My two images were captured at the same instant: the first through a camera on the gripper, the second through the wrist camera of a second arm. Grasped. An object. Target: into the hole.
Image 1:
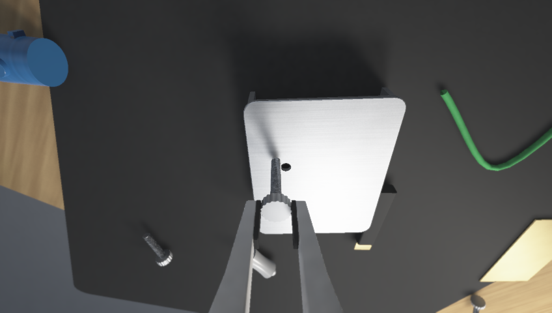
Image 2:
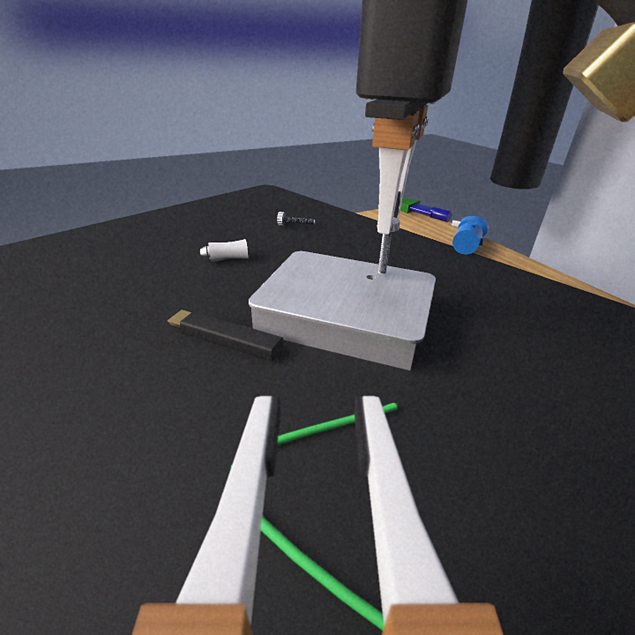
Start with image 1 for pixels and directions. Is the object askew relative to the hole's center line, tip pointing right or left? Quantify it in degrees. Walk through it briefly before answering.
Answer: Tip at [276, 161]
30 mm back along its center line: [276, 198]
If it were straight, that would be at [276, 198]
The difference has a component of 0.0 px right
At about 2.06 px/mm, that's 0.0 / 2.06 = 0.0 mm
Its back end leans asin(0.0 / 30) = 0° that way
Answer: 0°
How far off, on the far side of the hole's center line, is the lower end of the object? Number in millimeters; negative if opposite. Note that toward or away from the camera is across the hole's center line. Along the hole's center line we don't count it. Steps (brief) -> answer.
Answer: Image 1: tip at [276, 161], hole at [285, 167]
Image 2: tip at [382, 272], hole at [371, 277]
Let g be the gap along the axis, d the offset away from image 1's camera, and s the offset to the right in image 1
s ≈ -5.8 mm
In image 1 it looks -3.8 mm out along the axis: 0.63 g + 0.78 d + 0.02 s = -3.8
In image 2 it looks 4.0 mm out along the axis: 0.88 g + 0.08 d - 0.46 s = 4.0
Solving: g = 2.1 mm, d = -6.4 mm
Answer: -6.4
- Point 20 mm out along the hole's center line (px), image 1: [287, 190]
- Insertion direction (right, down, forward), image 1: [0.00, -0.58, 0.82]
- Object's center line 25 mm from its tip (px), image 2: [386, 239]
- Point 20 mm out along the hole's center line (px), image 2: [374, 250]
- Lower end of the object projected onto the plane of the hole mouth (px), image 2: [381, 275]
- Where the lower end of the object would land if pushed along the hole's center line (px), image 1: [276, 159]
